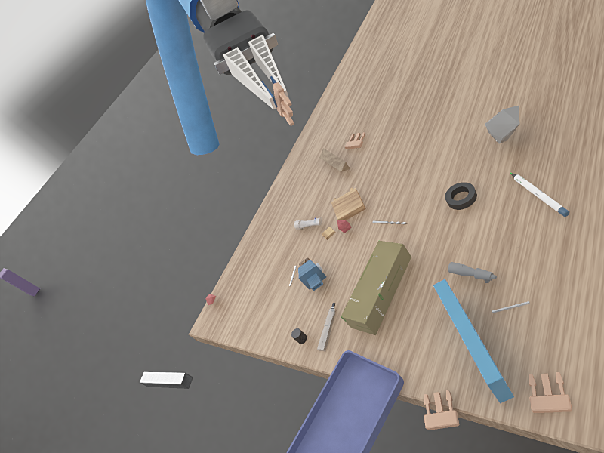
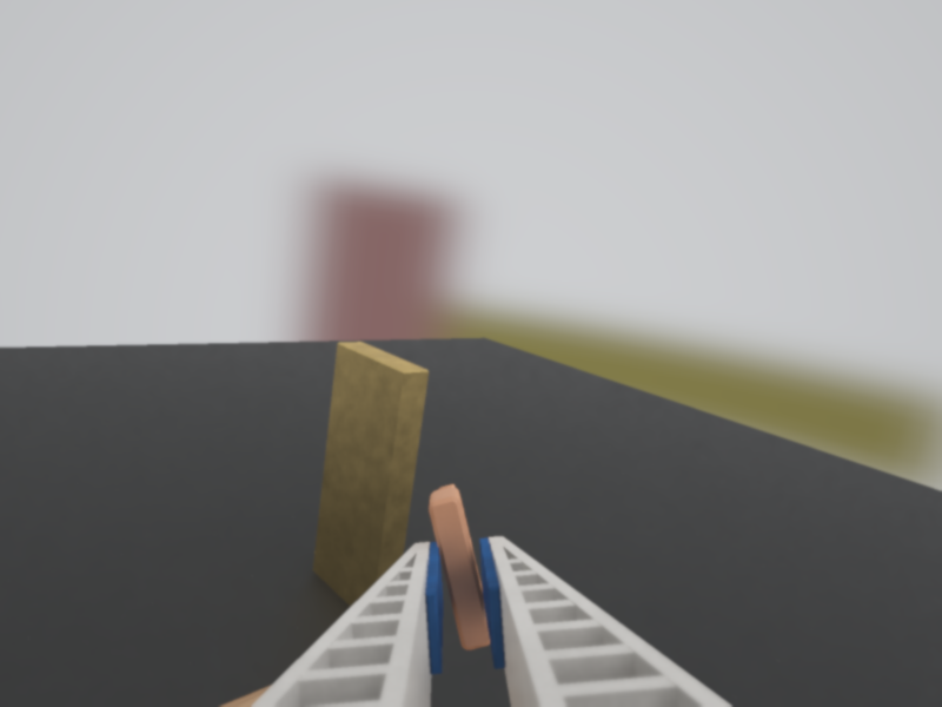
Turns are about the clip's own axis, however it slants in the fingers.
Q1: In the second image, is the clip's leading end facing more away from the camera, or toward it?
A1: away
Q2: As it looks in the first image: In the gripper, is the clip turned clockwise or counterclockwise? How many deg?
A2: 10 degrees clockwise
